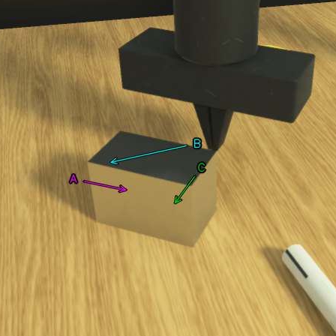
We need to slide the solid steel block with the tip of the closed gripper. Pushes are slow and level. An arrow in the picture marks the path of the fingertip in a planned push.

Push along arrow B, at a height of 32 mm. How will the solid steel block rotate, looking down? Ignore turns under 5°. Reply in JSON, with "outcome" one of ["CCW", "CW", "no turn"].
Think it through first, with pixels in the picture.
The push goes from (186, 145) to (111, 162).
In the picture, it goes mostly left.
The center of mass is at (155, 187). Projected to the push's height, it's at (155, 180).
The push's line passes above the center of mass.
Pushing left, above the center of mass, turns it counterclockwise.
Answer: {"outcome": "CCW"}
